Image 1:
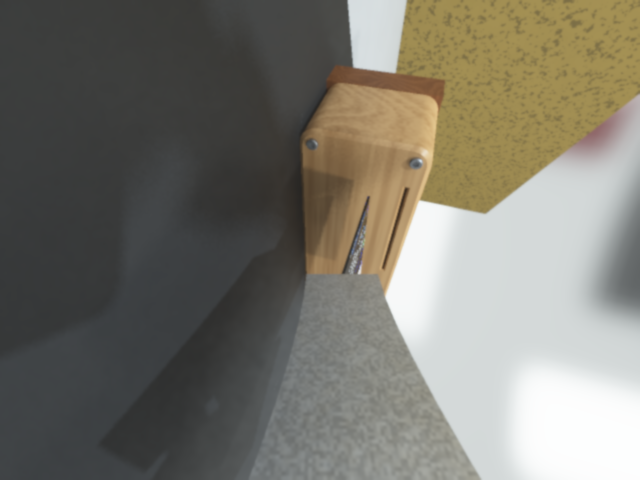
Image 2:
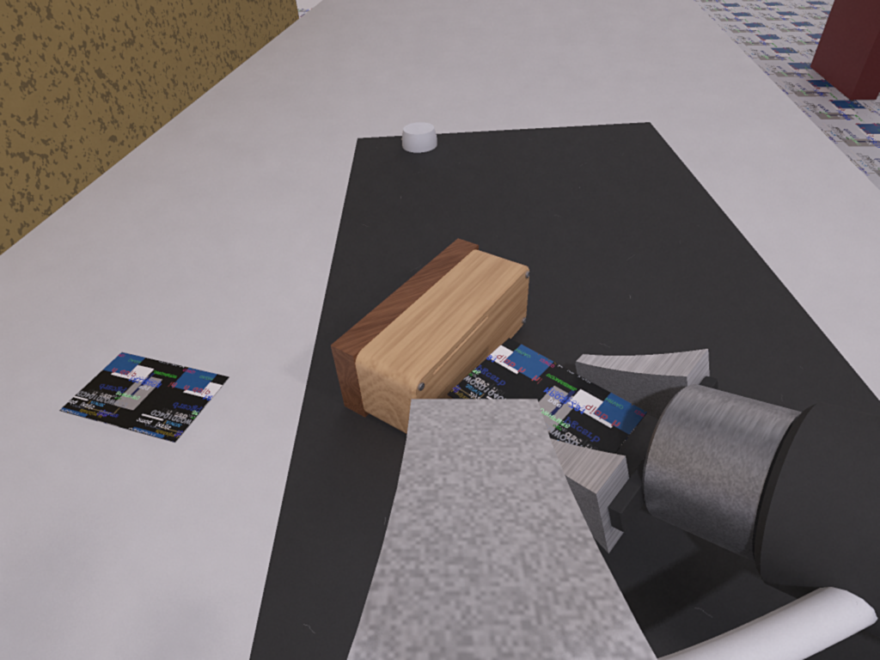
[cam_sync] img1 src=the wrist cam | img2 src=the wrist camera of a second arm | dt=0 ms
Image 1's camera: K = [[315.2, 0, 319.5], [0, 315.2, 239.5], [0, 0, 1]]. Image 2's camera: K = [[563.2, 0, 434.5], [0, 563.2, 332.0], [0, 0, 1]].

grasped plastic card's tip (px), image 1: [362, 248]
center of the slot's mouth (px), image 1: [392, 235]
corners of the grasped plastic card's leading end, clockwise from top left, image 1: [367, 198], [369, 198], [358, 287], [356, 286]
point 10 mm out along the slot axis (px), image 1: [389, 252]
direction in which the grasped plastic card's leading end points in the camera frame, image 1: [0.29, -0.64, 0.71]
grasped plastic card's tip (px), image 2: [479, 364]
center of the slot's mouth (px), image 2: [462, 343]
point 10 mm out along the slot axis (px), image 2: [477, 349]
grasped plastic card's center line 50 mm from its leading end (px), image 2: [555, 409]
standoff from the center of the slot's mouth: 11.0 mm
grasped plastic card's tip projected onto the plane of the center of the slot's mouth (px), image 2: [462, 357]
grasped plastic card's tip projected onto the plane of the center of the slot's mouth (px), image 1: [367, 230]

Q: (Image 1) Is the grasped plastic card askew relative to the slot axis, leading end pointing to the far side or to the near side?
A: far side

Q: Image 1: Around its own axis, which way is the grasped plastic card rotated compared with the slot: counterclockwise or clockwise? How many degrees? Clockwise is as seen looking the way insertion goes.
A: counterclockwise, 3 deg
